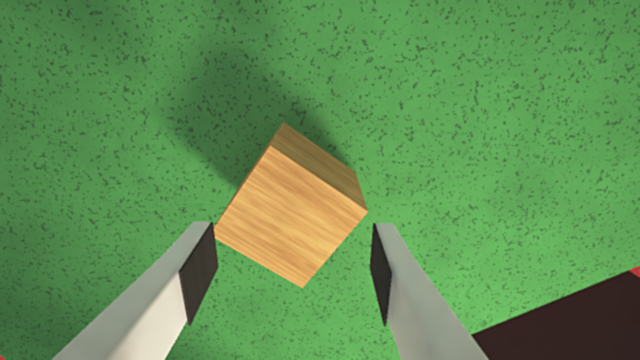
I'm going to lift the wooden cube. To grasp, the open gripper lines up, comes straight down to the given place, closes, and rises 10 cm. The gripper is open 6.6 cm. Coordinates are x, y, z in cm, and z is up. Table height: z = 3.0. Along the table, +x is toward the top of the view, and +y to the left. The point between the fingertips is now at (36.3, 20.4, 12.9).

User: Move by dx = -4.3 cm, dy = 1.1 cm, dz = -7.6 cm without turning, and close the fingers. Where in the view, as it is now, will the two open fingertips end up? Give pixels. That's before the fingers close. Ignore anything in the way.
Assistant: (240, 237) and (335, 238)

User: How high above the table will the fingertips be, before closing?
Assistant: 2.3 cm

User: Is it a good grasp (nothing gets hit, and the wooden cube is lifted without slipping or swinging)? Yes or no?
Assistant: No
